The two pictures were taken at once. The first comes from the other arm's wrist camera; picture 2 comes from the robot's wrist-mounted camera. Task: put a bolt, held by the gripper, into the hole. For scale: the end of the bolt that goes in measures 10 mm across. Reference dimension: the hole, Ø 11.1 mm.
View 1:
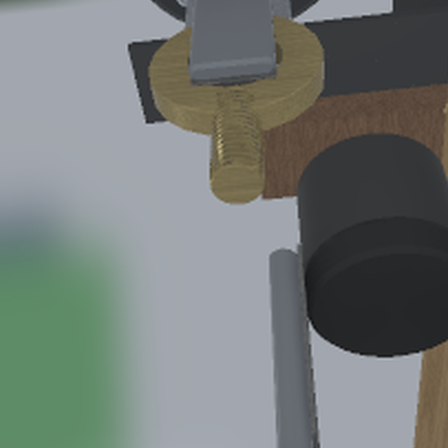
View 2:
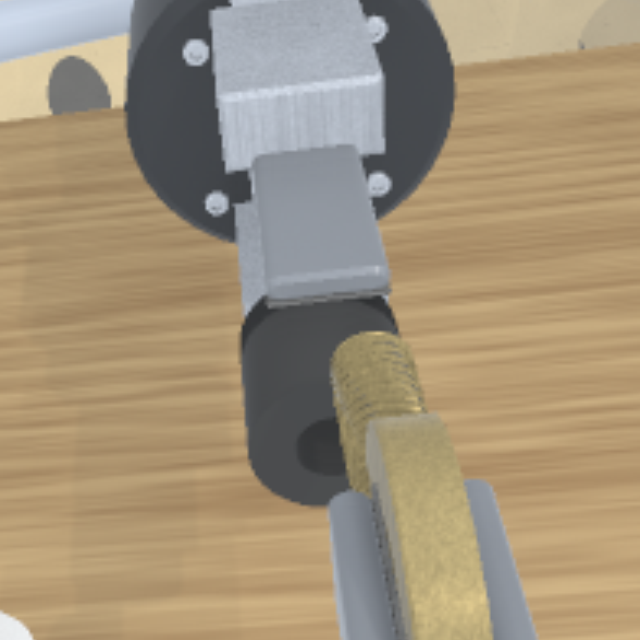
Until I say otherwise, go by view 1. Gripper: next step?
Shift the bolt 0.022 m right and 0.004 m to the near side. Then guide it straight in.
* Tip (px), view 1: (237, 185)
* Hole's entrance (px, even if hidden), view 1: (370, 191)
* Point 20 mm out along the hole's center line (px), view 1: (356, 116)
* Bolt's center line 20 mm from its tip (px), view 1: (236, 117)
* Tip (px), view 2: (371, 361)
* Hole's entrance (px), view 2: (335, 447)
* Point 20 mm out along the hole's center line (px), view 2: (354, 561)
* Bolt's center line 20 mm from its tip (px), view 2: (397, 485)
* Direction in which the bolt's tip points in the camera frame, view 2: [-0.01, -0.63, 0.78]
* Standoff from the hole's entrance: 0.009 m
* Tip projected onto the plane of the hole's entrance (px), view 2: (361, 315)
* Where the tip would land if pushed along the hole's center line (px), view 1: (237, 221)

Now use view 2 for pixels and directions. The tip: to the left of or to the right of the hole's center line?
Right

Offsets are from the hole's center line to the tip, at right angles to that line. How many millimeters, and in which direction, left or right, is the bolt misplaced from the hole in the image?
6 mm, right
